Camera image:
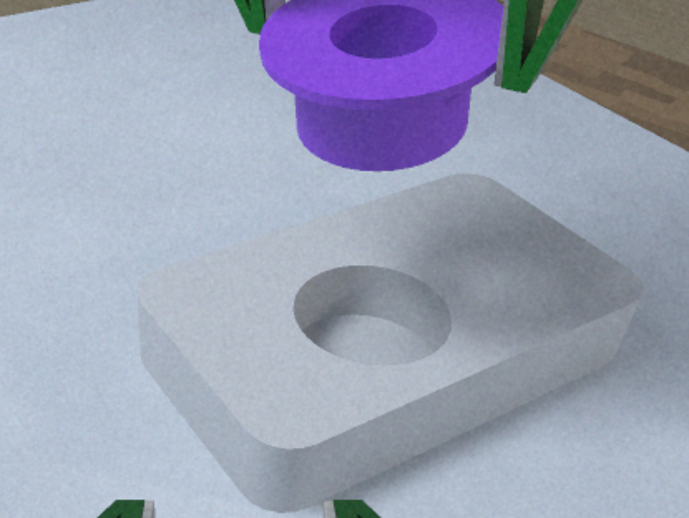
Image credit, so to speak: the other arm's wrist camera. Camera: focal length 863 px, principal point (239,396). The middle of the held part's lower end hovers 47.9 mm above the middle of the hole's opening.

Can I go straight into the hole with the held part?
Not yet. Swing the held part's tail end 7 deg right and 7 deg away from the camera, pivoting on its lower end. Shift the held part 5.3 mm right and 1.6 mm toward the camera. Then guide it straight in.
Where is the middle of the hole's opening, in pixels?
(372,312)
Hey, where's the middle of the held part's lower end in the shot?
(381,120)
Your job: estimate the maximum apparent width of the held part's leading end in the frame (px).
171 px
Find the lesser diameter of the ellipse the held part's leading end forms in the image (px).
96 px
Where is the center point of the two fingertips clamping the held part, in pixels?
(383,53)
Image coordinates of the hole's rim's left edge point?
(294,299)
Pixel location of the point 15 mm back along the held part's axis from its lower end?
(382,51)
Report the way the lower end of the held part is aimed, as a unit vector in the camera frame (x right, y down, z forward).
[0.11, 0.64, 0.76]
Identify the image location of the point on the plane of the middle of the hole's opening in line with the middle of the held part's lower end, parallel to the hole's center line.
(351,304)
